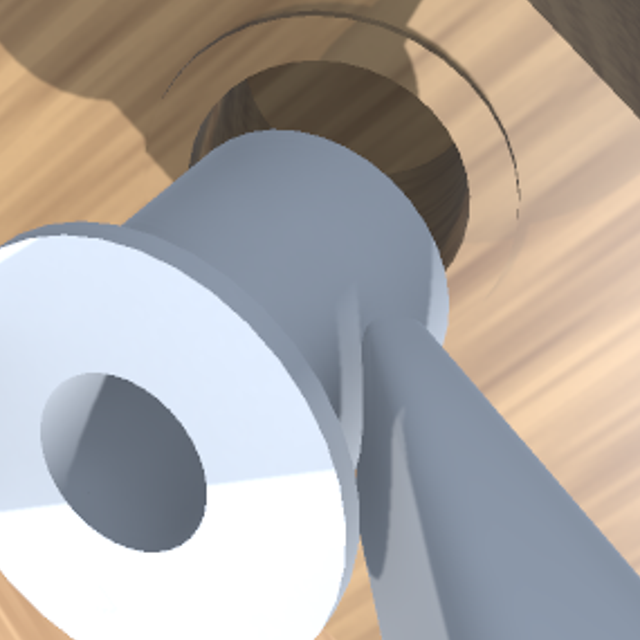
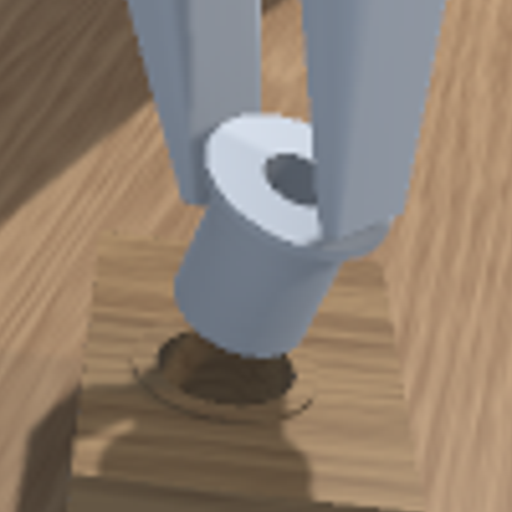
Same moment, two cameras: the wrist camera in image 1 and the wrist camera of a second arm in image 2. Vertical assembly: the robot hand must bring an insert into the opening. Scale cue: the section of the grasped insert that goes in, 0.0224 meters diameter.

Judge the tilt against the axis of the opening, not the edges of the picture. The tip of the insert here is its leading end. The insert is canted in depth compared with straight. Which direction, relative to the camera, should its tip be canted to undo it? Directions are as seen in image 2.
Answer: Toward the camera

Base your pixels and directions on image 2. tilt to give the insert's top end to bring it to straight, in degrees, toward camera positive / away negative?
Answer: -11°

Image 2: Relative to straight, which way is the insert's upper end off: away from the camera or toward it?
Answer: Its upper end is off toward the camera.

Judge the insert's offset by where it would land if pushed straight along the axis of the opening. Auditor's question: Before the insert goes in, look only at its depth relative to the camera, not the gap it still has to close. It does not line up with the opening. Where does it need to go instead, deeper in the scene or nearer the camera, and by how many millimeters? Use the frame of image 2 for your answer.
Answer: Nearer the camera, 1 mm

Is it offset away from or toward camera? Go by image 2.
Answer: Away

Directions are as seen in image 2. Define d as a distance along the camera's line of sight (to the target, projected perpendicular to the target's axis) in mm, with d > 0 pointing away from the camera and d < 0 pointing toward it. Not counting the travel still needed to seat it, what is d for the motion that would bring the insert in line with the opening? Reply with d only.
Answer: -1

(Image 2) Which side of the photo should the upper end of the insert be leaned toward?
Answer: The left.

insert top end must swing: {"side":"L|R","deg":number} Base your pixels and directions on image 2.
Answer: {"side":"L","deg":13}

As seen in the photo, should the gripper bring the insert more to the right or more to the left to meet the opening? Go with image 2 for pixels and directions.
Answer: It should bring it more to the left.

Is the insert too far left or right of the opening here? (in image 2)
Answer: right

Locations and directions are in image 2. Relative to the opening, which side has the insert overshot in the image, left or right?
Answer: Right
